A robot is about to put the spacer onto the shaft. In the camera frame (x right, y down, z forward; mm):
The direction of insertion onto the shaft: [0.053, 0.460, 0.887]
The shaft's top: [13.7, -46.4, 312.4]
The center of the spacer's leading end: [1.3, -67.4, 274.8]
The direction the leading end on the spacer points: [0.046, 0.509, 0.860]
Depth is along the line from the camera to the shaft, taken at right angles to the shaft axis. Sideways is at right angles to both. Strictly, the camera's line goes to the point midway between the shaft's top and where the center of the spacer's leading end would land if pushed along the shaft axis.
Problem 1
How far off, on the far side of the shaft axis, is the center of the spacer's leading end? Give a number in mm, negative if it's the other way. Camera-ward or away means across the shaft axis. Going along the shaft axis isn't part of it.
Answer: +2

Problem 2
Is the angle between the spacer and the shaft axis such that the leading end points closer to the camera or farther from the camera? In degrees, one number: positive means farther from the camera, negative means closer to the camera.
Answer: -3.2

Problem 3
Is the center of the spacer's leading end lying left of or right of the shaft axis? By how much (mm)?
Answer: 10 mm left

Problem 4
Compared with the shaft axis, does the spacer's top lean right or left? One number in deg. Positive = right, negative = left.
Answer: +0.5
